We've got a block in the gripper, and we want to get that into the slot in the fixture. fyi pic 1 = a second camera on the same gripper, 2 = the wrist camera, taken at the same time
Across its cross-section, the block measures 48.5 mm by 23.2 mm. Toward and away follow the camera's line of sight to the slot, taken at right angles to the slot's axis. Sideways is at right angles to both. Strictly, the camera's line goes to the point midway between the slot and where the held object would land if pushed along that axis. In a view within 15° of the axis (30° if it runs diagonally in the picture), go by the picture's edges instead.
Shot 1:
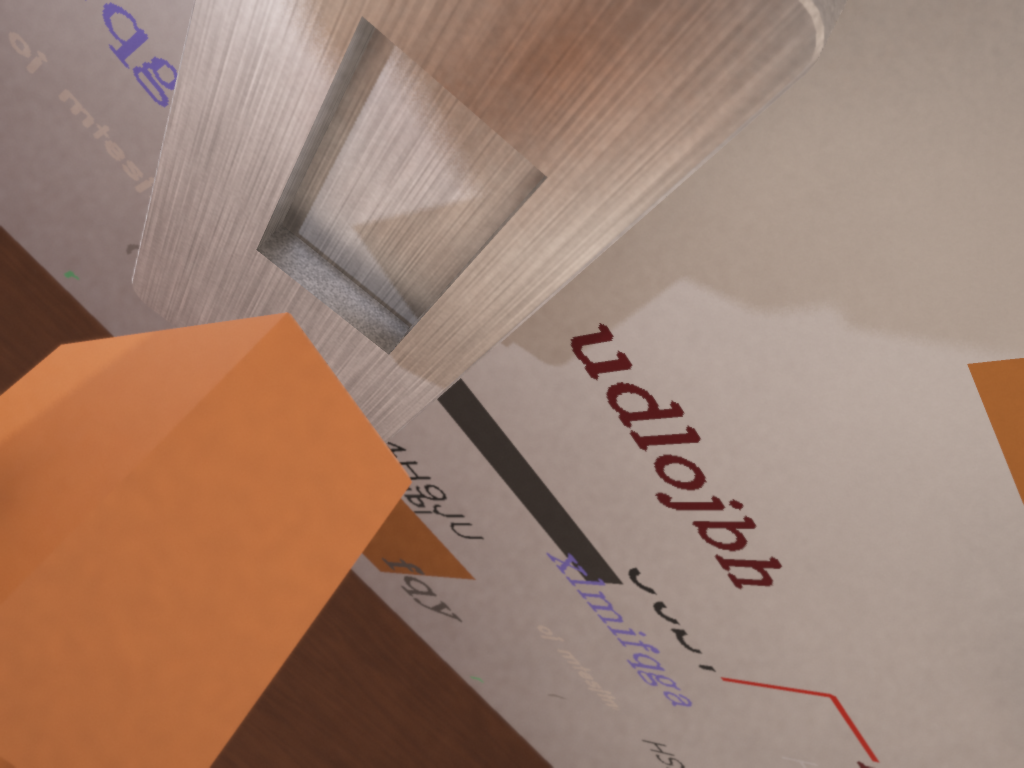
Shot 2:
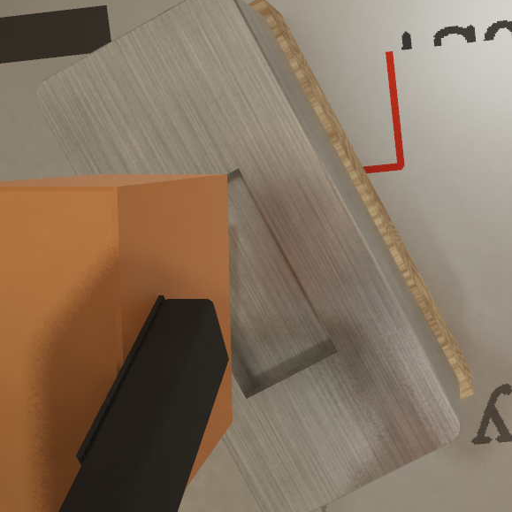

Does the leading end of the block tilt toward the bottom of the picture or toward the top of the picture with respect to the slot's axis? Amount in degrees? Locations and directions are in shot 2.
Up, 1°

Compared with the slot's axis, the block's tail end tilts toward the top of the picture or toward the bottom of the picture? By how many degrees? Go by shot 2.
Down, 1°

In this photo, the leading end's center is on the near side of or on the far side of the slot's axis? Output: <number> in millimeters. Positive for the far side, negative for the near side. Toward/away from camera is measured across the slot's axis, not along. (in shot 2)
0.3

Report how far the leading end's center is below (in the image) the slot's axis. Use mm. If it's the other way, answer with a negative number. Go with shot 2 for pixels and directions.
-5.2

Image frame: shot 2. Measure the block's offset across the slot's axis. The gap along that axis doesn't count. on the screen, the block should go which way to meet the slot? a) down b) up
a

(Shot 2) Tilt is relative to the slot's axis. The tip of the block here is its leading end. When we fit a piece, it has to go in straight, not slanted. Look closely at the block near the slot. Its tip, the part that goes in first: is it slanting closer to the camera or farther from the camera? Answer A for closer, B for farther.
B

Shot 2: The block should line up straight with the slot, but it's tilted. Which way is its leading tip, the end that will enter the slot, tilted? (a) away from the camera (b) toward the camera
a

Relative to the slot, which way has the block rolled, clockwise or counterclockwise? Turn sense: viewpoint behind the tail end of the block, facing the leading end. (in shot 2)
Clockwise
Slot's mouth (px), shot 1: (378, 219)
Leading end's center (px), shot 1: (222, 403)
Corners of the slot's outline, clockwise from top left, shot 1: (362, 15), (547, 177), (388, 354), (256, 249)
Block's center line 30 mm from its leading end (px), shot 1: (24, 611)
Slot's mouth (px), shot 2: (242, 285)
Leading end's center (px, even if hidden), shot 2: (170, 299)
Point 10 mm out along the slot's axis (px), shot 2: (227, 294)
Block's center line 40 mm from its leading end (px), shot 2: (36, 378)
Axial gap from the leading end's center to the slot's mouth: 32.3 mm
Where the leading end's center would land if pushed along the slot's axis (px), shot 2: (230, 267)
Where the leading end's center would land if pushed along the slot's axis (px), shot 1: (368, 240)

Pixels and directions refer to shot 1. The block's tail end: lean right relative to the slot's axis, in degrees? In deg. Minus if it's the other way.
-2
